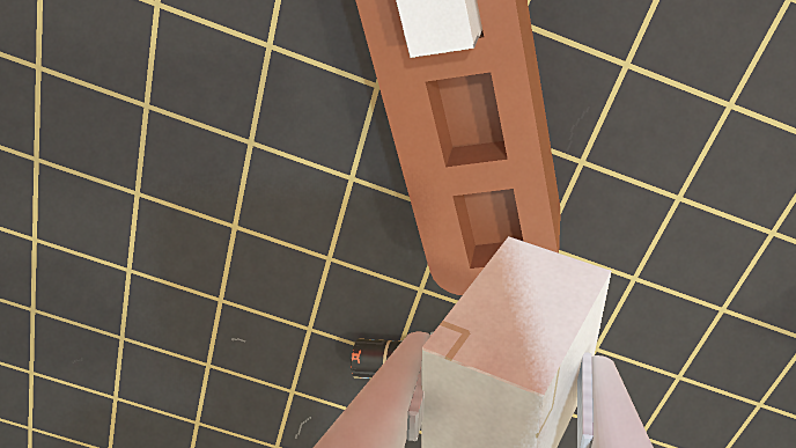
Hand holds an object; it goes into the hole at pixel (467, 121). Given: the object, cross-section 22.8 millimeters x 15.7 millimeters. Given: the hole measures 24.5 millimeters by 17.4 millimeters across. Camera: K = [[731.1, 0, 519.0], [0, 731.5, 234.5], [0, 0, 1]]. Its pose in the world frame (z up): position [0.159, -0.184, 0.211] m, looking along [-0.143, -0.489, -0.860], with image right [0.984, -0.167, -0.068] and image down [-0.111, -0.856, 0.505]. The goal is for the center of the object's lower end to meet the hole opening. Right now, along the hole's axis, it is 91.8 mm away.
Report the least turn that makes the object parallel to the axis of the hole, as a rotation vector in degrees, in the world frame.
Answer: [-1, 20, 0]
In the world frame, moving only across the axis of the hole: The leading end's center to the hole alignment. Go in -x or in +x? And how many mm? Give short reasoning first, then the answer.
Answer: Move right ≈ -23.1 mm, along [0.93, -0.36, 0.00]
Move away from the camera ≈ 11.1 mm, along [-0.36, -0.93, 0.00]
x: -23.1 × 0.93 + 11.1 × -0.36 = -25.5 mm
Answer: -x, 25.5 mm
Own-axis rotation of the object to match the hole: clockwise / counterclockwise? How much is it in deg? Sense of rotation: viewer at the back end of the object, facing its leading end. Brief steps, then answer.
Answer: Across its leading end, its midline runs from (503, 295) to (599, 329)
Matched to the hole, that would run from (504, 306) to (599, 318)
So it's rolled about 16° clockwise
Answer: counterclockwise, 16 deg
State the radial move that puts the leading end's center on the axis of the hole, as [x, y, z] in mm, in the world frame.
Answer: [-25.5, -2.1, 0.0]
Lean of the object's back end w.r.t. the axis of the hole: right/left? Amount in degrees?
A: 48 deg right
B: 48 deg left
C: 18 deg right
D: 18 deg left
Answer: D
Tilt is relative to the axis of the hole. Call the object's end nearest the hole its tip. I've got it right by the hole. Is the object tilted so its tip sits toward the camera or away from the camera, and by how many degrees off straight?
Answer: Tip toward the camera, 8°
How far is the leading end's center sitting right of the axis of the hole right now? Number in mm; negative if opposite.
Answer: 23.1
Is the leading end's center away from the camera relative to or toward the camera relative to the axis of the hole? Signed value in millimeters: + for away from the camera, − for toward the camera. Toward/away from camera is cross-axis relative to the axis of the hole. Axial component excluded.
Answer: -11.1
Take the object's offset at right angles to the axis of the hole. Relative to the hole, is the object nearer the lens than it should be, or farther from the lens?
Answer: Nearer
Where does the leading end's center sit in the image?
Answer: (550, 311)
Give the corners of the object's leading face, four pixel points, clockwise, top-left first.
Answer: (508, 235), (611, 270), (588, 381), (498, 347)
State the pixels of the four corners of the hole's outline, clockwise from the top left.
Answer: (425, 81), (490, 72), (507, 159), (445, 167)
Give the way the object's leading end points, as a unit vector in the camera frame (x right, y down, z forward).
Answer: [0.40, -0.52, 0.75]
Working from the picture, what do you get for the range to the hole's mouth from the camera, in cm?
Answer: 19.7 cm
